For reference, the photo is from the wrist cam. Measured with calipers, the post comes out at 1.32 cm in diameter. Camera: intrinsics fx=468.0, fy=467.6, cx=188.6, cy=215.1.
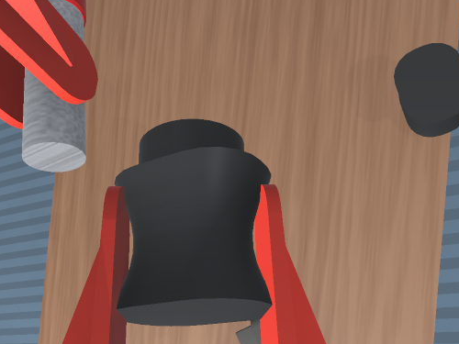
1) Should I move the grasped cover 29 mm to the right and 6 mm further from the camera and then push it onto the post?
No. That move goes the wrong way. Tilt the grasped cover's tail end 5.1° to the right, pivoting on its leading end. Move the grasped cover 29 mm to the left and 6 mm further from the camera. Then guide it straight on.
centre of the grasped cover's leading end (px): (191, 147)
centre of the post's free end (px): (54, 158)
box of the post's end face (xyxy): [21, 142, 85, 171]
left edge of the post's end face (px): (22, 159)
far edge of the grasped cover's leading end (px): (186, 170)
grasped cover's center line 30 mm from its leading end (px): (193, 288)
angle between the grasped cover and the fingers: 0.0°
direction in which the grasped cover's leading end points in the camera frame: [-0.01, -0.93, 0.37]
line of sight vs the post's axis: 61.5°
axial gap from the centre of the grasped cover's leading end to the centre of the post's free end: 2 mm
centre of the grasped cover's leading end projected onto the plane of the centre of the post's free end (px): (190, 140)
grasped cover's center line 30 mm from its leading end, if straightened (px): (207, 288)
